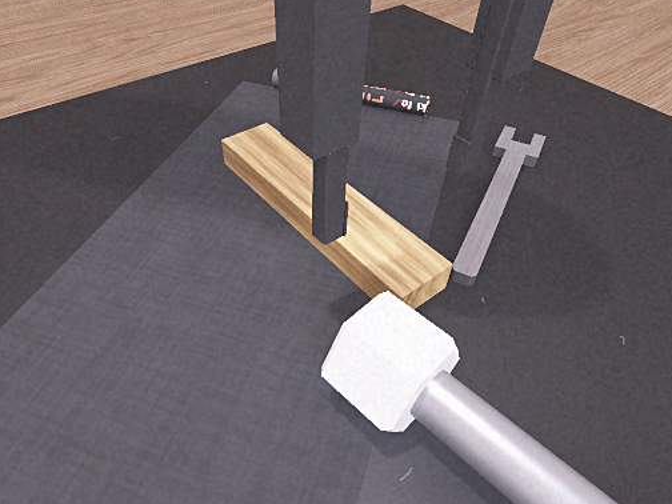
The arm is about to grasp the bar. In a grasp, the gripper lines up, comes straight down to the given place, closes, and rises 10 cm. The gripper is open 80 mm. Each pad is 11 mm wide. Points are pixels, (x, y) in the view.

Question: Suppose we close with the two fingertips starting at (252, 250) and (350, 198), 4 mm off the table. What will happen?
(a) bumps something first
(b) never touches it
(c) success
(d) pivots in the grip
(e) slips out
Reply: c
